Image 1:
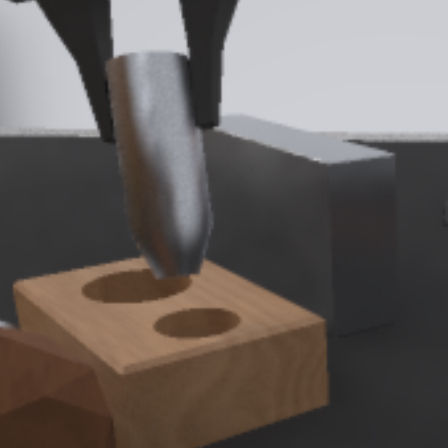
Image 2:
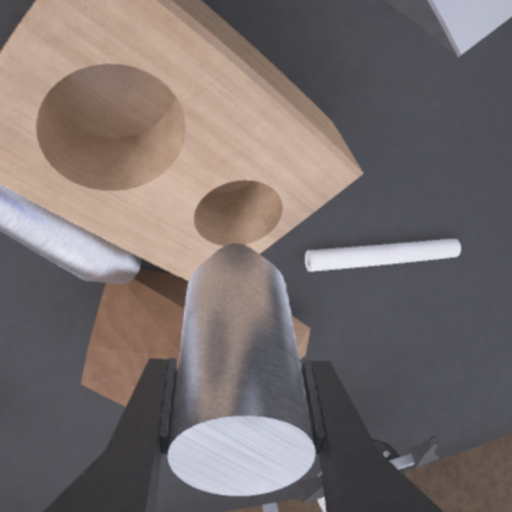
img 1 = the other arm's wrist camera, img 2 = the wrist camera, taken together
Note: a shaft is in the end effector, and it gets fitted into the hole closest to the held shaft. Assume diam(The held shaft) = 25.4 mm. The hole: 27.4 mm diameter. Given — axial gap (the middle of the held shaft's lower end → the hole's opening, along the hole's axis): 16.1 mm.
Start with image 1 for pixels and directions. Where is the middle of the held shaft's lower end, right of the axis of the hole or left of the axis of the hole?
left

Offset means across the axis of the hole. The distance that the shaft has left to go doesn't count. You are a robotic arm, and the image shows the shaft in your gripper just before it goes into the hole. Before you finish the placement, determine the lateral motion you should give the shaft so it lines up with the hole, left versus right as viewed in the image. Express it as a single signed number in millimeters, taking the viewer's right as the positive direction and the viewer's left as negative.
+4.5 mm

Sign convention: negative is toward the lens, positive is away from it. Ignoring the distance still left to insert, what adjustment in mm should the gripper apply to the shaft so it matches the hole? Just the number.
1.4

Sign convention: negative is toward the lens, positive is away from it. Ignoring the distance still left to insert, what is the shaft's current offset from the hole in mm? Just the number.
-1.4

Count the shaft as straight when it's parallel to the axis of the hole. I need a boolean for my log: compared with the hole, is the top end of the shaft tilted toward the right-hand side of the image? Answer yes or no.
no

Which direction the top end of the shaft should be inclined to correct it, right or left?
It should be inclined to the right.

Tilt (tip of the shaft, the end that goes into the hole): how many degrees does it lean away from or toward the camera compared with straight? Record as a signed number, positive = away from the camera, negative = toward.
-19°

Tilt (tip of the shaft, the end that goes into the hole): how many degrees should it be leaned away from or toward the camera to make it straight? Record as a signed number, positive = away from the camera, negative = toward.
19°
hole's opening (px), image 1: (197, 322)
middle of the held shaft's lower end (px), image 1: (178, 276)
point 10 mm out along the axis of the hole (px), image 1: (194, 292)
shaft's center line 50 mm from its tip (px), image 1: (155, 113)
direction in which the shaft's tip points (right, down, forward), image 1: [0.12, 0.99, 0.08]
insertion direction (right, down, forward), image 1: [0.01, 0.92, 0.39]
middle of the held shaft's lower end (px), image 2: (235, 263)
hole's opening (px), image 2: (238, 215)
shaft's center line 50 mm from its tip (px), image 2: (239, 397)
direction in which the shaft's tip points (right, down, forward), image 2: [0.00, -0.45, 0.89]
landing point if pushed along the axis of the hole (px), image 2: (226, 223)
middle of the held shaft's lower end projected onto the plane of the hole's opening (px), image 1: (183, 325)

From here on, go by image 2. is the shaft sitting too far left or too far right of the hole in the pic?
too far left
